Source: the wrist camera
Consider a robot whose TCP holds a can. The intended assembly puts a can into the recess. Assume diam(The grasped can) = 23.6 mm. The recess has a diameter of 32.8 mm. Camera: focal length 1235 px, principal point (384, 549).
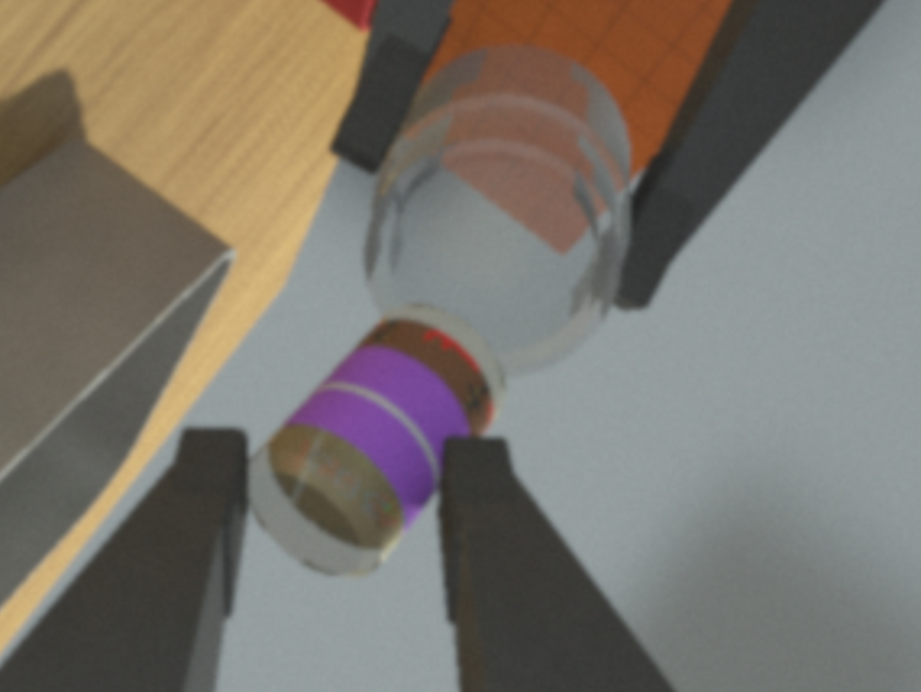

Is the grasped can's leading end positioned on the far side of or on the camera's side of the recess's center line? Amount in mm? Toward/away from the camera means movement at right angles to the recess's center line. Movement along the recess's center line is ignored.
12.3 mm to the far side

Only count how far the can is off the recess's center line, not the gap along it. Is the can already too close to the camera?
No

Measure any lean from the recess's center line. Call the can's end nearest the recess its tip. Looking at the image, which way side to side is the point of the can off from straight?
Right

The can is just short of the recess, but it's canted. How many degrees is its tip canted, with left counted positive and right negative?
-21.3°

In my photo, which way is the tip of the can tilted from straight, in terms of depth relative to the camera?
Toward the camera
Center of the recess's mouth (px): (490, 266)
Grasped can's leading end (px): (446, 360)
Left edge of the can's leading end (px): (393, 332)
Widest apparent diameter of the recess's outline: 208 px
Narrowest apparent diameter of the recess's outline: 193 px
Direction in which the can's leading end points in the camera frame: [0.53, -0.67, 0.52]
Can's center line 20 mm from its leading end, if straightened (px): (430, 427)
